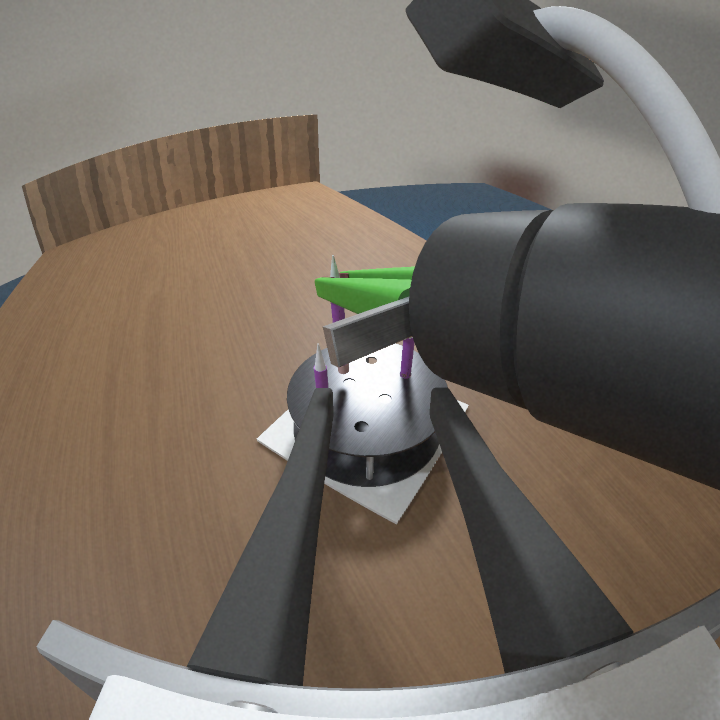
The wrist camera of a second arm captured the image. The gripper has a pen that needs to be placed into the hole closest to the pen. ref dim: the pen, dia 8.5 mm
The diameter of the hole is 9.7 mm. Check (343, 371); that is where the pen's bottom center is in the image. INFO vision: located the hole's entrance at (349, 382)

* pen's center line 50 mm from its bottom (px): (338, 315)
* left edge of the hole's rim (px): (343, 382)
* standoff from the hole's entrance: 9 mm
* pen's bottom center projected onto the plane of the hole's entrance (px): (344, 380)
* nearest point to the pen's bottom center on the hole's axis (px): (349, 373)
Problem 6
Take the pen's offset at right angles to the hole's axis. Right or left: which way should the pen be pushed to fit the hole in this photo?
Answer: It should be pushed to the right.
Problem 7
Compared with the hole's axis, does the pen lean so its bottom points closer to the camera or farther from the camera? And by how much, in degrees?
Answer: farther, 1.5 deg
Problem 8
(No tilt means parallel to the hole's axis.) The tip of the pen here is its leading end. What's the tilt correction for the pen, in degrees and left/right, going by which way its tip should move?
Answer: 2.4° left
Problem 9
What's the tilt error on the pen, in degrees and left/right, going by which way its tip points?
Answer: 2.4° right
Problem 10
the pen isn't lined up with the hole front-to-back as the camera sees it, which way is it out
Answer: back, away from the camera
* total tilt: 2.8 deg
